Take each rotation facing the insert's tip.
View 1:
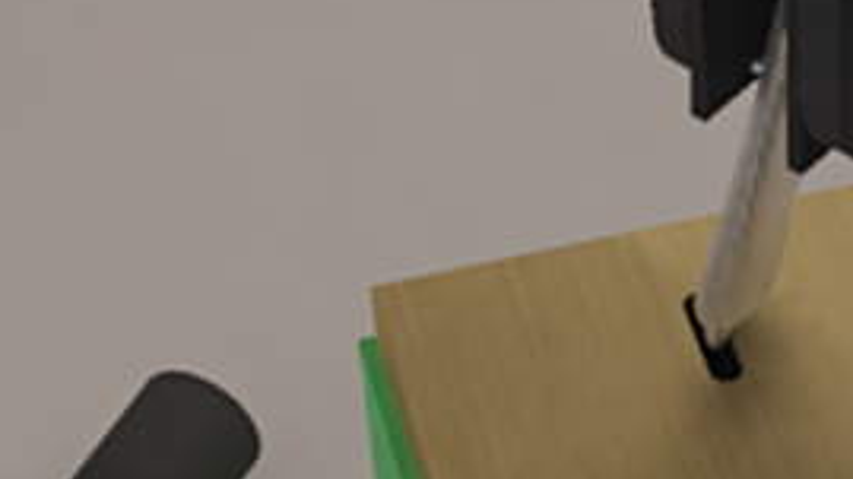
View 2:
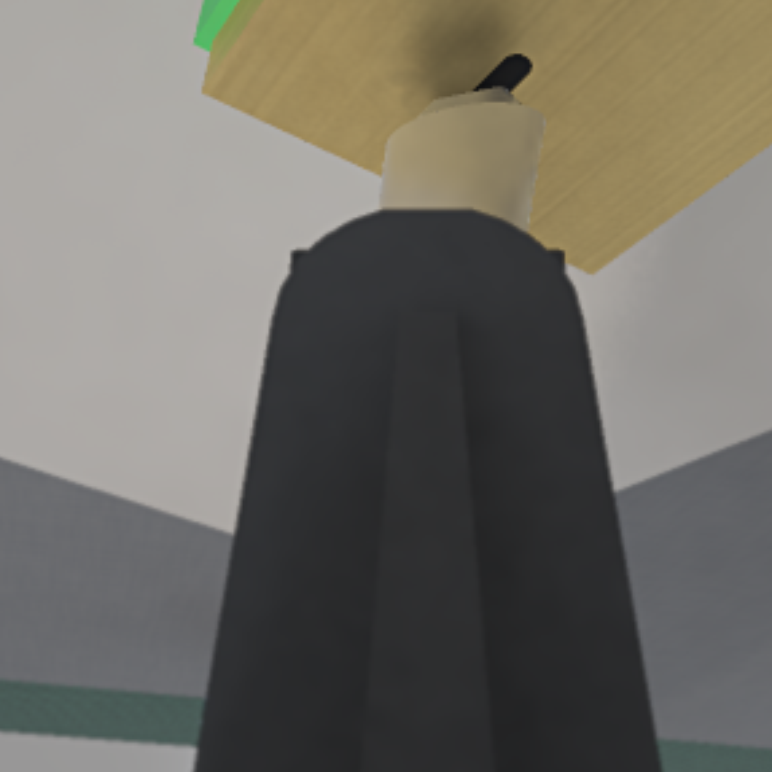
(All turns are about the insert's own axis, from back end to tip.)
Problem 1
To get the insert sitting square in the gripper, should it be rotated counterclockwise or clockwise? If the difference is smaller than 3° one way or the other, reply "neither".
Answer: Counterclockwise
